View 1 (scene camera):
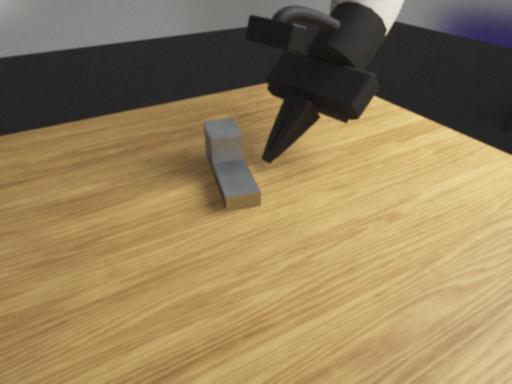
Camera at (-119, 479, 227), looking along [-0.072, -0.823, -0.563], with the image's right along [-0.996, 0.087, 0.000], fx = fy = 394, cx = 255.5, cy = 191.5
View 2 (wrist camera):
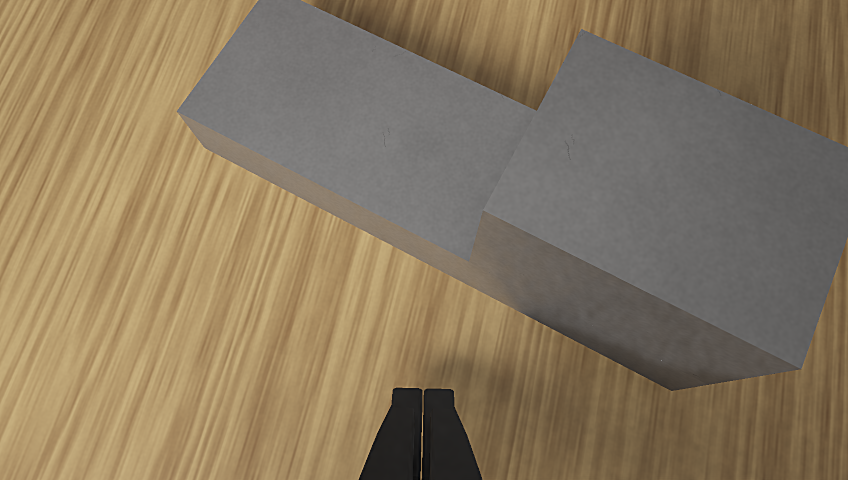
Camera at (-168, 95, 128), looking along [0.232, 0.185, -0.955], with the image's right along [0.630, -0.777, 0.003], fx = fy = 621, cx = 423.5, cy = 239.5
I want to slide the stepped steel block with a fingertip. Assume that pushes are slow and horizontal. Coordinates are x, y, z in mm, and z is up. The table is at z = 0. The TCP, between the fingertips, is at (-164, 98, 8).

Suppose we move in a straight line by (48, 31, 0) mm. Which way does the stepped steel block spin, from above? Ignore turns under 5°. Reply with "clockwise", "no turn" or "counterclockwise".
clockwise
